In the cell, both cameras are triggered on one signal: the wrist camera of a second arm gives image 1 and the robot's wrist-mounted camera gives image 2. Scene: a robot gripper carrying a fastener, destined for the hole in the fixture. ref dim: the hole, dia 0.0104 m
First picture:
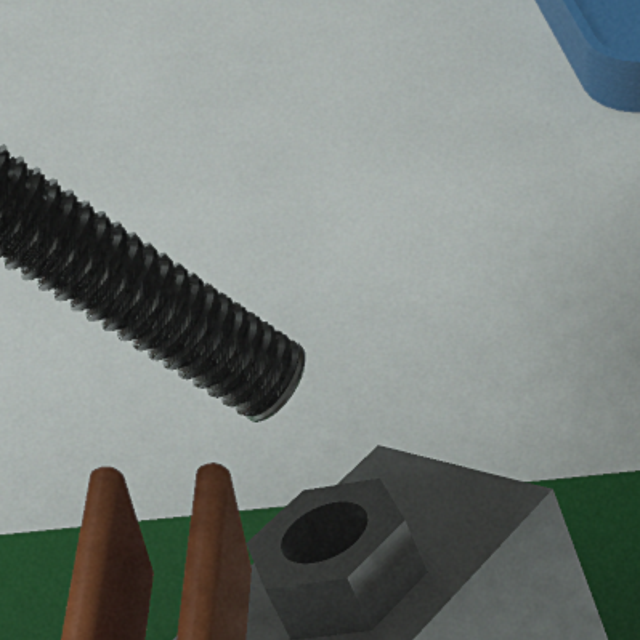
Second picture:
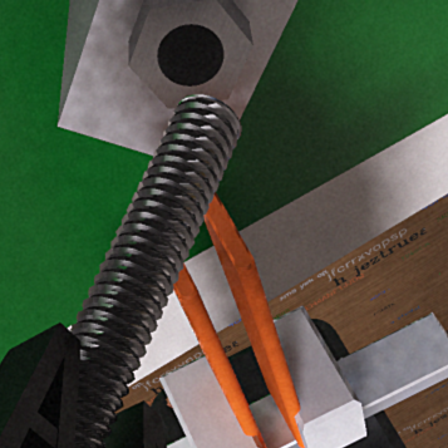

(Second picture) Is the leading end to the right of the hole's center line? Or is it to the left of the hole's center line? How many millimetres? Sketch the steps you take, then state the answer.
Leading end at (209, 118), hole at (190, 56)
Gap along the axis ≈ 19.7 mm
Pushed straight in, it lands at (202, 48)
Its miss has a component of 12.6 px to the right
Scale that way ≈ 6.48 px/mm
Offset = 12.6 / 6.48 = 1.9 mm
Answer: Right, 1.9 mm

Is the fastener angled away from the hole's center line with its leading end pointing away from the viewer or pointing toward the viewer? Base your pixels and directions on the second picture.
Toward

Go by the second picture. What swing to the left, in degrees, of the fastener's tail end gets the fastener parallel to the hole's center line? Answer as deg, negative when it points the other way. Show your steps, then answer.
Leading end at (209, 118)
30 mm back along its center line: (130, 293)
If it were straight, that would be at (223, 257)
The difference has a component of 99.4 px to the left
At about 8.13 px/mm, that's 99.4 / 8.13 = 12.2 mm
Its tail end leans asin(12.2 / 30) = 24° that way, so its leading end points to the right
Answer: -24

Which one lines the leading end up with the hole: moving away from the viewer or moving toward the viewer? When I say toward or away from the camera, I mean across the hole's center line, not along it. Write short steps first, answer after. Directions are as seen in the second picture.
The second picture: leading end at (209, 118), hole at (190, 56)
The first picture: leading end at (277, 384), hole at (324, 532)
Let g be the gap along the axis, d the offset away from the second picture's camera, and s the offset to the right in the second picture
s ≈ 1.9 mm
In the second picture it looks 8.4 mm out along the axis: 0.48 g + 0.88 d - 0.01 s = 8.4
In the first picture it looks 16.3 mm out along the axis: 0.83 g - 0.47 d - 0.3 s = 16.3
Solving: g = 19.7 mm, d = -1.2 mm
Answer: Away
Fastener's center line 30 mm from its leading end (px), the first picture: (40, 229)
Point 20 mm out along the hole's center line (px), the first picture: (257, 390)
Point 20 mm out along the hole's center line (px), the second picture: (196, 127)
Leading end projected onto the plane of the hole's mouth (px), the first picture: (342, 523)
